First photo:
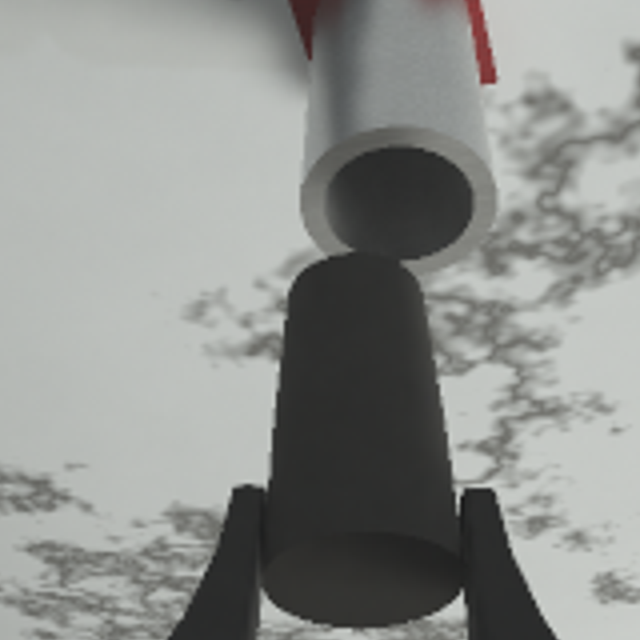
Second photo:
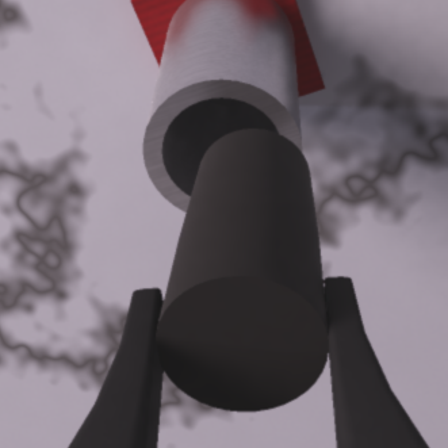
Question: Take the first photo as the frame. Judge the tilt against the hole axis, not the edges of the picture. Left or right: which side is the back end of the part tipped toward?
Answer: Right
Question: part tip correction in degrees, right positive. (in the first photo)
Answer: 2
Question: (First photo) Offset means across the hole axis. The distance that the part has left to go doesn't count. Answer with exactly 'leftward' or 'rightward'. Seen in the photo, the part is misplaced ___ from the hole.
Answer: leftward
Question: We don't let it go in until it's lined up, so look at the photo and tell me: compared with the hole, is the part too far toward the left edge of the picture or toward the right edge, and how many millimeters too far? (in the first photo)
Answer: Toward the left edge, 5 mm
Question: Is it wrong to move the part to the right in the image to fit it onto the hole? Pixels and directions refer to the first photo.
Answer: No
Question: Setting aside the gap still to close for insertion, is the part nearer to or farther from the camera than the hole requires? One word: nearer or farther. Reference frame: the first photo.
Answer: farther
